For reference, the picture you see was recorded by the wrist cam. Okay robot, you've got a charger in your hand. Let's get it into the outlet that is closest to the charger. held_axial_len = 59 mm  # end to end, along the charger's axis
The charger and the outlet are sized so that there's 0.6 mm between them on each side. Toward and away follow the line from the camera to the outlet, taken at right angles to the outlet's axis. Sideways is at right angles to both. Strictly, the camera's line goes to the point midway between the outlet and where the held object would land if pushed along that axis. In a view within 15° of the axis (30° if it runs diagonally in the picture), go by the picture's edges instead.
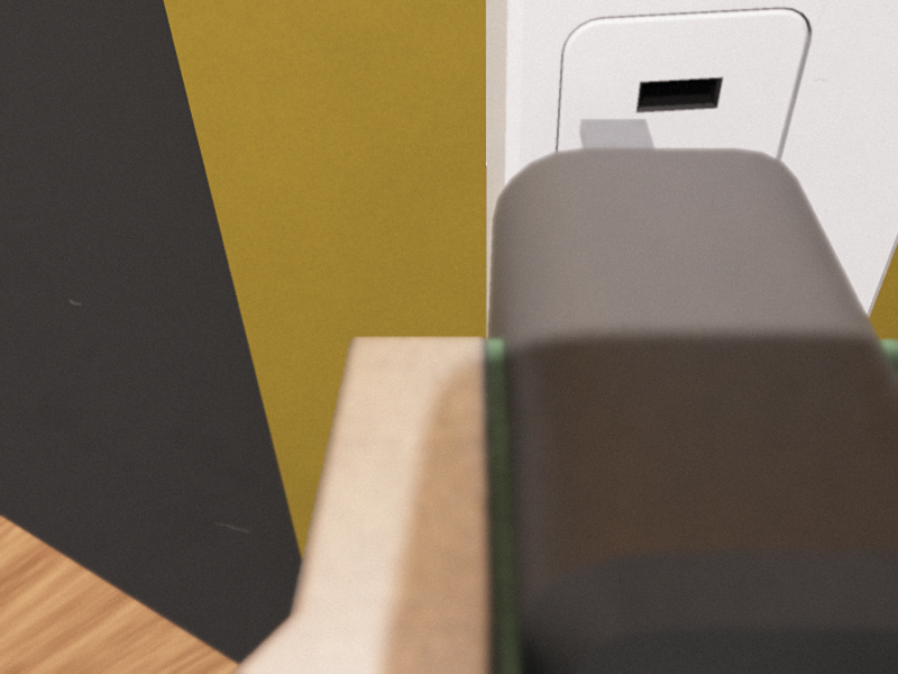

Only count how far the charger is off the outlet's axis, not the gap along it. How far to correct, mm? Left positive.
-7.3 mm

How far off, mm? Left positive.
7.3 mm

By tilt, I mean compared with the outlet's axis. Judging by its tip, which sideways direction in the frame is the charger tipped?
Right

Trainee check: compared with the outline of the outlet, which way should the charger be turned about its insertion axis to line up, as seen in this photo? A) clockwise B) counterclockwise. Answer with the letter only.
B

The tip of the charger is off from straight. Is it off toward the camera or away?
away

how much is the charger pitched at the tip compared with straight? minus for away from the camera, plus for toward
-4°

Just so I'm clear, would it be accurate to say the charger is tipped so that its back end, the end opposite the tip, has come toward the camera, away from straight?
Yes
